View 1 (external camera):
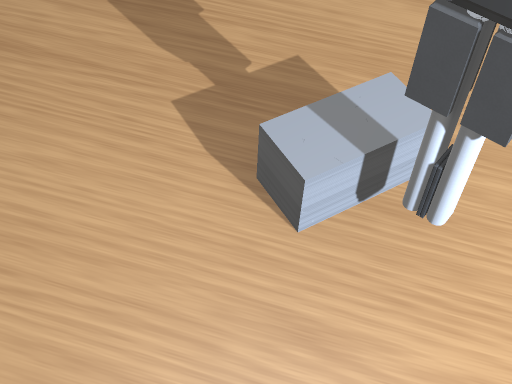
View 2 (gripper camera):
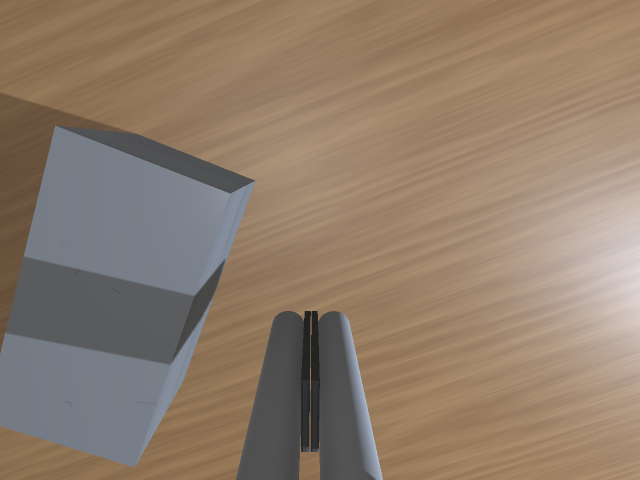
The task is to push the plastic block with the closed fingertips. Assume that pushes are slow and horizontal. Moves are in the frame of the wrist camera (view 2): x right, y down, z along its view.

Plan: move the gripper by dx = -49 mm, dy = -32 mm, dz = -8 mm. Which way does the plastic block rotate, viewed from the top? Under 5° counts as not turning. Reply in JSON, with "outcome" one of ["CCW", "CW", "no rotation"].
{"outcome": "CCW"}

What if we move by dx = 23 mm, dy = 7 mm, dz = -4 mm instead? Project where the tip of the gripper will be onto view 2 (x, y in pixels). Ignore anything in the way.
[390, 363]

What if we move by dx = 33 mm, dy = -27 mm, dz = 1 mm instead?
[419, 245]

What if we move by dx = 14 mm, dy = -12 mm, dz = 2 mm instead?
[356, 294]

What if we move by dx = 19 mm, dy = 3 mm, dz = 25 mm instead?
[364, 326]
